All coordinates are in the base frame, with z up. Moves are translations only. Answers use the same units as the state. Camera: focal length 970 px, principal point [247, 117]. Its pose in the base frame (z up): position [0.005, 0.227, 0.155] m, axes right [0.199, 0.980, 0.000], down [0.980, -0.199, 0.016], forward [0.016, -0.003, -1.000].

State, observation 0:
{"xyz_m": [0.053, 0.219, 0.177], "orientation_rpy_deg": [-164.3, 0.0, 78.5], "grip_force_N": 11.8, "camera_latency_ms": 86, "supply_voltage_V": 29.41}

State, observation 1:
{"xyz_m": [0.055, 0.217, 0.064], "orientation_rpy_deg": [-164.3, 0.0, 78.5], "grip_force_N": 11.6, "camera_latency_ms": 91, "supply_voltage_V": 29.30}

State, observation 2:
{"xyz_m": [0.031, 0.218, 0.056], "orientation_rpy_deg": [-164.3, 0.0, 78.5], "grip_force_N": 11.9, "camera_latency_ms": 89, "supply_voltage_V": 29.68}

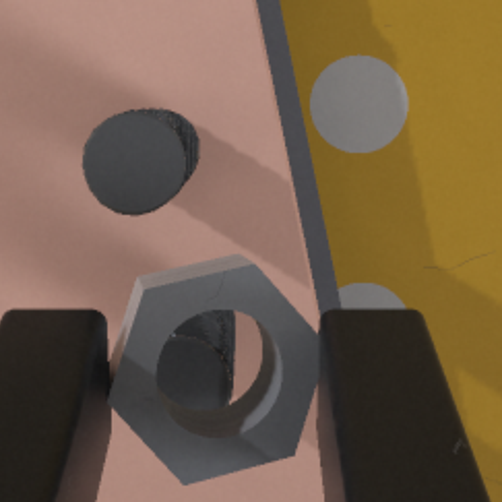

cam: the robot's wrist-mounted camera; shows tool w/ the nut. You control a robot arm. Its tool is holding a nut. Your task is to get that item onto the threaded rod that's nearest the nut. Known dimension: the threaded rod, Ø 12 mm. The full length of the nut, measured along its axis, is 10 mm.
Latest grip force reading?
11.9 N
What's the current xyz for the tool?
[0.031, 0.218, 0.056]
